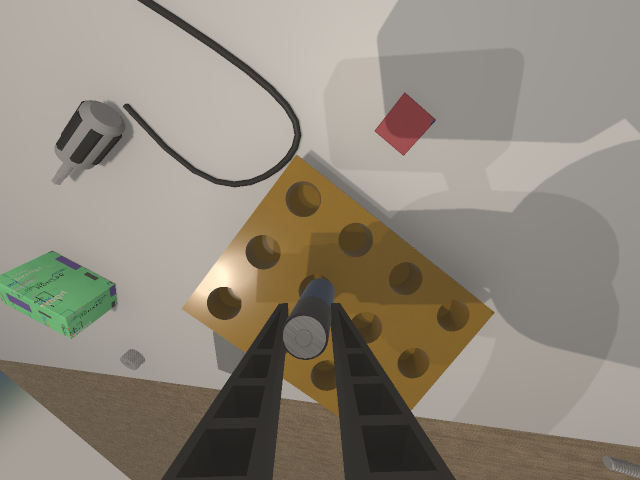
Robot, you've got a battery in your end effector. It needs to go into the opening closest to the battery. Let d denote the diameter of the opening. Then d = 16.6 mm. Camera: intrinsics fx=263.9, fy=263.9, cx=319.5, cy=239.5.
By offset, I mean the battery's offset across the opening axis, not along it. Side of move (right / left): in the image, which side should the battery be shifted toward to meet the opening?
Left

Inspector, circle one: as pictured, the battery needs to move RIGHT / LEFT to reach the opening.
Left

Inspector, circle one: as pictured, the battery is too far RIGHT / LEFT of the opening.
Right

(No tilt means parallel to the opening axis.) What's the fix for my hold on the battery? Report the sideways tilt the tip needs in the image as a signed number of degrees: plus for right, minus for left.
-7°

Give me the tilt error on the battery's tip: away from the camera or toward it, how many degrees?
Away from the camera, 3°

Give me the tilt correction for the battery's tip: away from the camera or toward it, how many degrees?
Toward the camera, 3°
